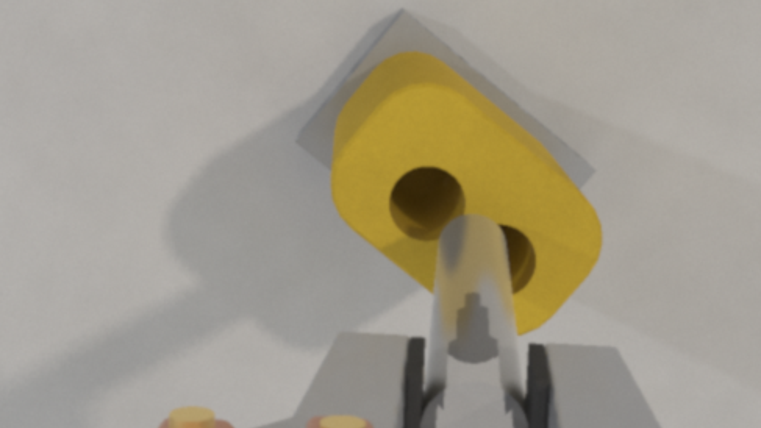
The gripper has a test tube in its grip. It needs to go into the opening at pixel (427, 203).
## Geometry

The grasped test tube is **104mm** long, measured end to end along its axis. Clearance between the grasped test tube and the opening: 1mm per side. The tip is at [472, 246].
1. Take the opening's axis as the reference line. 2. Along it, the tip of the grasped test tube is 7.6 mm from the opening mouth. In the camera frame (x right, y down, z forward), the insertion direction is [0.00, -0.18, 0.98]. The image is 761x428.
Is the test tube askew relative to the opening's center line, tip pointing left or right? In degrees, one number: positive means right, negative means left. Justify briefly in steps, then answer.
Tip at [472, 246]
50 mm back along its center line: [472, 315]
If it were straight, that would be at [498, 320]
The difference has a component of 25.5 px left
At about 6.3 px/mm, that's 25.5 / 6.3 = 4.0 mm
Its back end leans asin(4.0 / 50) = 5° that way, so its tip points right
Answer: +5
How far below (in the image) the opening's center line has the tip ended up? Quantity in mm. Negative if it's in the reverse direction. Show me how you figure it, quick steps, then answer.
Tip at [472, 246], opening at [427, 203]
Gap along the axis ≈ 7.6 mm
Pushed straight in, it lands at [468, 237]
Its miss has a component of 33.4 px down in the image
Scale that way ≈ 4.91 px/mm
Offset = 33.4 / 4.91 = 6.8 mm
Answer: +6.8
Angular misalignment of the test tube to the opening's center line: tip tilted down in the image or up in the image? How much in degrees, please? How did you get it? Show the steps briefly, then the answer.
Tip at [472, 246]
50 mm back along its center line: [472, 315]
If it were straight, that would be at [498, 320]
The difference has a component of 4.9 px up in the image
At about 6.07 px/mm, that's 4.9 / 6.07 = 0.8 mm
Its back end leans asin(0.8 / 50) = 1° that way, so its tip points down in the image
Answer: down, 1°
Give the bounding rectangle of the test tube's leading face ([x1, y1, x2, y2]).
[441, 216, 502, 275]
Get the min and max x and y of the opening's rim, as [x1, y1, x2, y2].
[388, 166, 465, 241]
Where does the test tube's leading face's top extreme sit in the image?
[472, 216]
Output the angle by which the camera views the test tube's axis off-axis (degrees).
13°
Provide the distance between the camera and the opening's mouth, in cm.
27.8 cm
